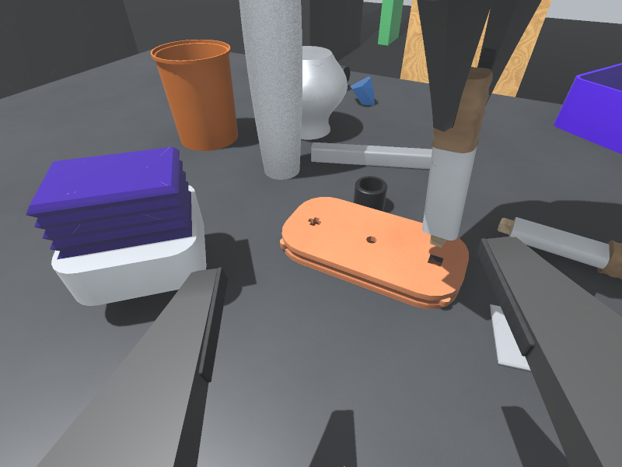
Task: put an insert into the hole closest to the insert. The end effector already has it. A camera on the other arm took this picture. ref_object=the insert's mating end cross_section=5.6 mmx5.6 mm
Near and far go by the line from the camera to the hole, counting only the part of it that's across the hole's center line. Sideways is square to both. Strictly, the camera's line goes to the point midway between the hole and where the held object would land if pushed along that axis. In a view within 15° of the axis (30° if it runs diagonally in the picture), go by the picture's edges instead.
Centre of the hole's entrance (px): [435, 260]
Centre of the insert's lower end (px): [437, 242]
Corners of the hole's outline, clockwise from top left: [430, 254], [443, 258], [440, 266], [428, 262]
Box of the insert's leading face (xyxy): [430, 238, 444, 247]
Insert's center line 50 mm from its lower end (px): [455, 139]
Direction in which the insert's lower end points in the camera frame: [0.09, 0.77, 0.63]
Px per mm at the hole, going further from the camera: 1.4
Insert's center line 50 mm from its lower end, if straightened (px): [470, 142]
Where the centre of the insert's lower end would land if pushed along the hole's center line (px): [432, 258]
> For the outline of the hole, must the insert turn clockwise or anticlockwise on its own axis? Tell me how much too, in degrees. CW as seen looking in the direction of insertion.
Hard to tell from this view: probably between 5° anticlockwise and 35° anticlockwise. A closer look or another angle would help.
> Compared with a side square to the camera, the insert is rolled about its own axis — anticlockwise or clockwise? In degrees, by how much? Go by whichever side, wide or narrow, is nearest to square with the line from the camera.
Can't tell exactly from this view: somewhere between 21° clockwise and 8° anticlockwise. A closer look or another angle would help.
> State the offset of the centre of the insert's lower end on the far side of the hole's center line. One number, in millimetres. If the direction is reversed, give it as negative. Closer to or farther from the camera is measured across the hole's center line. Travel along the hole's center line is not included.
0.7
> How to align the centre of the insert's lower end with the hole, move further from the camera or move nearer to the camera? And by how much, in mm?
Nearer, 0.7 mm
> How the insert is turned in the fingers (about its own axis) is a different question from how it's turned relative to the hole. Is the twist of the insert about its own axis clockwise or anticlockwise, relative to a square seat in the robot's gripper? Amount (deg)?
Can't tell exactly from this view: somewhere between 8° clockwise and 22° anticlockwise. A closer look or another angle would help.
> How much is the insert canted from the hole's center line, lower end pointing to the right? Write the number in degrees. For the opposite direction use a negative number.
6
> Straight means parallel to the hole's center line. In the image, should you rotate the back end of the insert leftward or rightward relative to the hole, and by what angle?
Rightward, 6°
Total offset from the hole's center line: 1.6 mm
